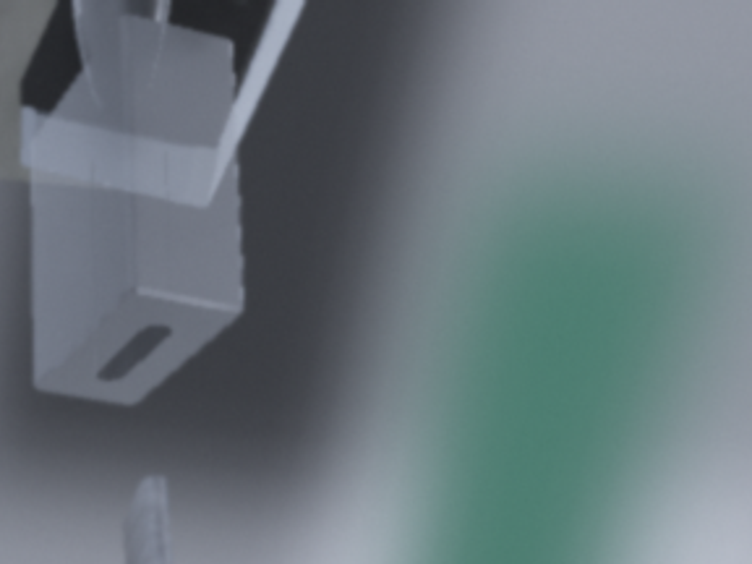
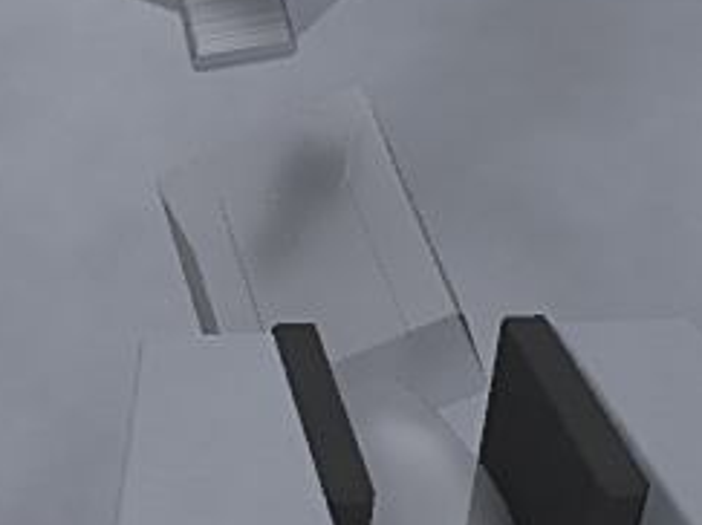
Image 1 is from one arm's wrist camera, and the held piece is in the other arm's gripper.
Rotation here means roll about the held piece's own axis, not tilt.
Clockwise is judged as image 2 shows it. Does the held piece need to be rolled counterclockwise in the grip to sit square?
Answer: No
